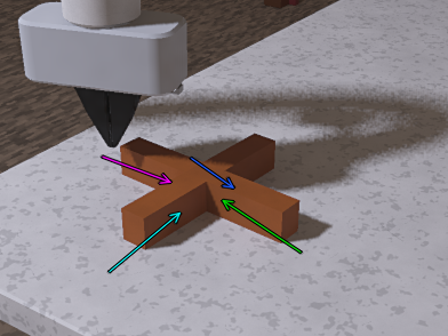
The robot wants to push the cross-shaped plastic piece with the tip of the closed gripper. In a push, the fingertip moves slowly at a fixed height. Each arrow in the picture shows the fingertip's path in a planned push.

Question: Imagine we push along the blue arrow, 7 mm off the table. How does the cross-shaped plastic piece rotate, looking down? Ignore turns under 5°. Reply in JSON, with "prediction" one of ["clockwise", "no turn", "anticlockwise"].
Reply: {"prediction": "clockwise"}
